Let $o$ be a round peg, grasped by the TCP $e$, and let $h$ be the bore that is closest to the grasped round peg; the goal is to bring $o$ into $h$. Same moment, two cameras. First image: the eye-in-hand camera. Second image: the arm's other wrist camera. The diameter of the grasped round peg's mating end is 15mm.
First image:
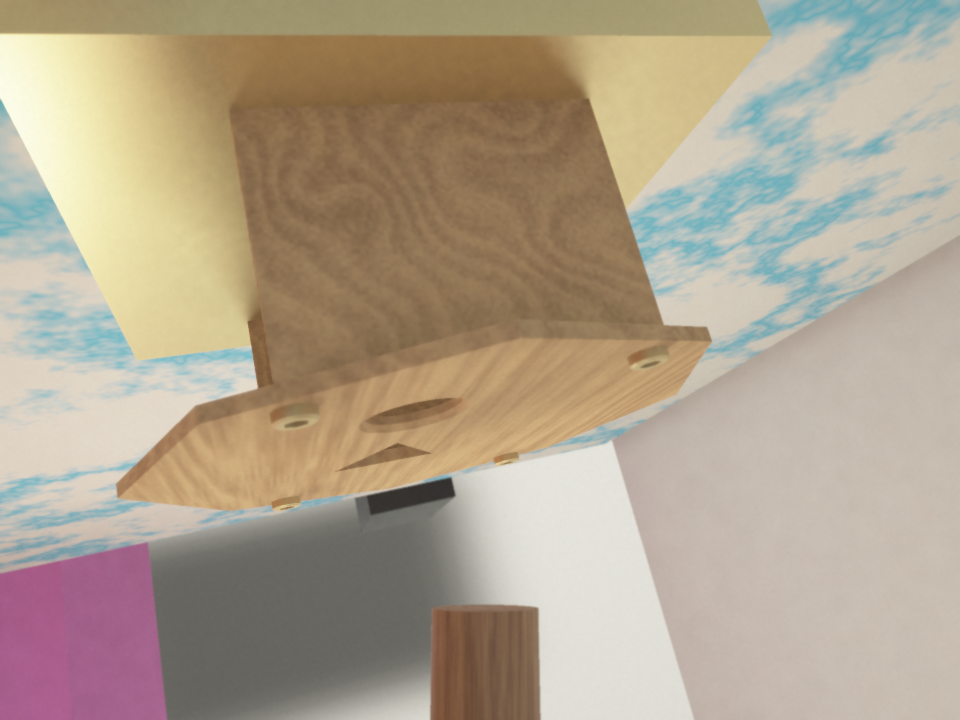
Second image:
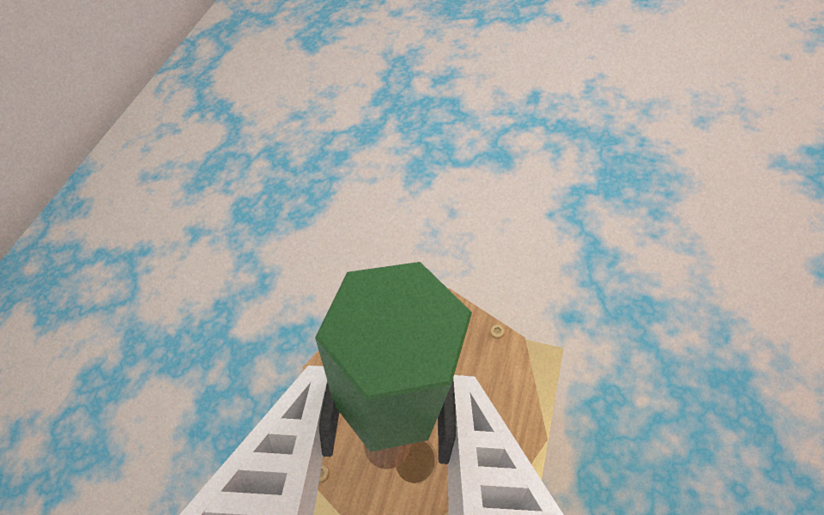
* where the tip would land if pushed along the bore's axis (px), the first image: (440, 410)
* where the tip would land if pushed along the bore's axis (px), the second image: (404, 459)

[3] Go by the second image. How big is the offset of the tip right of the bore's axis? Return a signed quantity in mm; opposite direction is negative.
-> -3.8

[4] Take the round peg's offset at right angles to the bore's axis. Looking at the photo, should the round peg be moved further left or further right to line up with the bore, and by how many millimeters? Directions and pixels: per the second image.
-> Further right, 3.8 mm

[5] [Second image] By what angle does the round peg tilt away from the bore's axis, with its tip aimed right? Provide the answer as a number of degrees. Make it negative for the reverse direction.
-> -14

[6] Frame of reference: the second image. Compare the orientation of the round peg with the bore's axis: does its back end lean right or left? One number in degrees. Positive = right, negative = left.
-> +14
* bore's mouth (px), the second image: (414, 460)
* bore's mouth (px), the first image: (415, 416)
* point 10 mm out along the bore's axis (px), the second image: (409, 455)
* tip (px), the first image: (485, 607)
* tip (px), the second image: (386, 443)
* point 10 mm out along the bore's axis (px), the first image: (429, 480)
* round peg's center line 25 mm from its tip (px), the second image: (388, 424)

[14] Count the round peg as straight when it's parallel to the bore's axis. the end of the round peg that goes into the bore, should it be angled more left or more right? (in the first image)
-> left

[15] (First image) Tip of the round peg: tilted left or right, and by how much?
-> Right by 14°
